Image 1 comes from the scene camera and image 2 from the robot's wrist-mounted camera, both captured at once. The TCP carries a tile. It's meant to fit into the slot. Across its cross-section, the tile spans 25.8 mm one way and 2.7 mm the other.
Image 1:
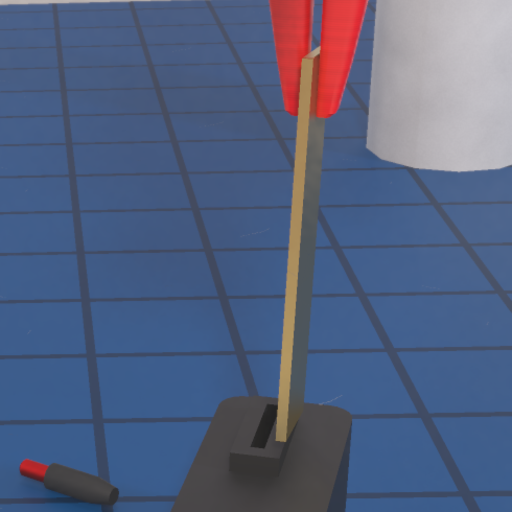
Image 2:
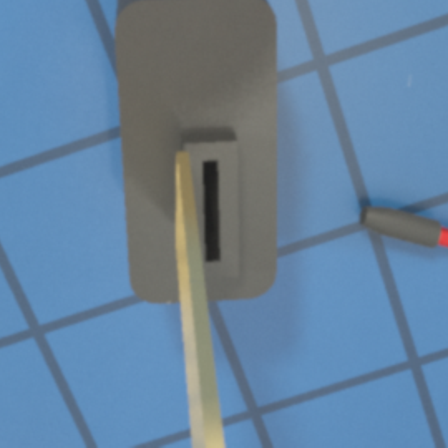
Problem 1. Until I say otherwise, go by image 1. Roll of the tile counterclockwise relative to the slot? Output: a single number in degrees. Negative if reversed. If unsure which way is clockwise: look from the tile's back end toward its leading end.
-2
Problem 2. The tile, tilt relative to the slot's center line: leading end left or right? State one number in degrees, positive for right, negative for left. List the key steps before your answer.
Leading end at (289, 425)
50 mm back along its center line: (303, 239)
If it were straight, that would be at (300, 245)
The difference has a component of 2.8 px right
At about 4.07 px/mm, that's 2.8 / 4.07 = 0.7 mm
Its back end leans asin(0.7 / 50) = 1° that way, so its leading end points left
Answer: -1
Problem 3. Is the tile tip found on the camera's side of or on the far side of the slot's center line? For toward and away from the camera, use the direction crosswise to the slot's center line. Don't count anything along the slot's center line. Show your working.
Image 1: leading end at (289, 425), slot at (265, 425)
Image 2: leading end at (182, 199), slot at (211, 212)
Let g be the gap along the axis, d the offset away from image 1's camera, and s the offset to the right in image 1
s ≈ 6.2 mm
In image 1 it looks 0.3 mm out along the axis: 0.9 g + 0.44 d = 0.3
In image 2 it looks -3.9 mm out along the axis: 0.49 g + 0.87 d = -3.9
Solving: g = 3.5 mm, d = -6.4 mm
Answer: camera's side
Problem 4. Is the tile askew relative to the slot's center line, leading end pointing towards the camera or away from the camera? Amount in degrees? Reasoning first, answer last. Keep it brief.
Leading end at (289, 425)
50 mm back along its center line: (303, 239)
If it were straight, that would be at (300, 245)
The difference has a component of 7.6 px away from the camera
At about 1.36 px/mm, that's 7.6 / 1.36 = 5.6 mm
Its back end leans asin(5.6 / 50) = 6° that way, so its leading end points towards the camera
Answer: 6 degrees towards
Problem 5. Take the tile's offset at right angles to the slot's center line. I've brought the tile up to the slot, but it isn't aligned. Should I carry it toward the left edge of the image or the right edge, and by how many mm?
The left edge, 6.2 mm
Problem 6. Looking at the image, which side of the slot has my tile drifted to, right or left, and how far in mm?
Right, 6.2 mm
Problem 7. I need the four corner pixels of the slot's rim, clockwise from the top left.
(267, 403), (280, 405), (264, 448), (250, 446)
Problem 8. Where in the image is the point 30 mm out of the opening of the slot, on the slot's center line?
(271, 321)
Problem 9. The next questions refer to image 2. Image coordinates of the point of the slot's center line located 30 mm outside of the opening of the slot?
(224, 284)
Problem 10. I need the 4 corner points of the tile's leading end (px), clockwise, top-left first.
(176, 151), (188, 151), (187, 245), (176, 245)
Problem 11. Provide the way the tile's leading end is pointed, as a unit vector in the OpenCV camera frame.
[-0.04, -0.41, 0.91]
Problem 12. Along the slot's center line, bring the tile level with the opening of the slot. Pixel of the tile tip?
(181, 192)
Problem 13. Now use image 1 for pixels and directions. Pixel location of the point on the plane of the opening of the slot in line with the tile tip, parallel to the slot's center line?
(289, 437)
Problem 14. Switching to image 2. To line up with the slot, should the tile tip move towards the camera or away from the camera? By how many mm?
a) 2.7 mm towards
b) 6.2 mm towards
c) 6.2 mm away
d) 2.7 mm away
c
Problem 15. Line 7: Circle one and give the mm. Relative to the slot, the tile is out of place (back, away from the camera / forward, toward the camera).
Forward, toward the camera, 6.2 mm
